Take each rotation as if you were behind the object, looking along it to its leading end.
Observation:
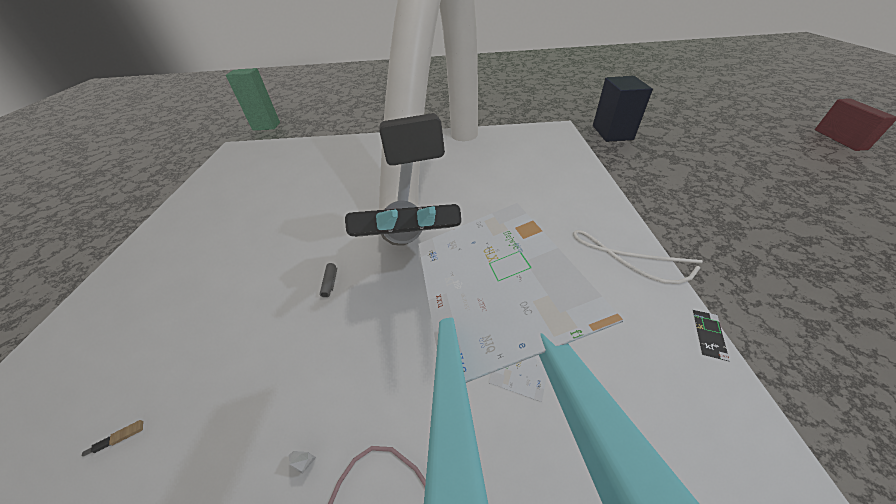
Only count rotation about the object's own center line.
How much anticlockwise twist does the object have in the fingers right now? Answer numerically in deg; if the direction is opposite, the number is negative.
15
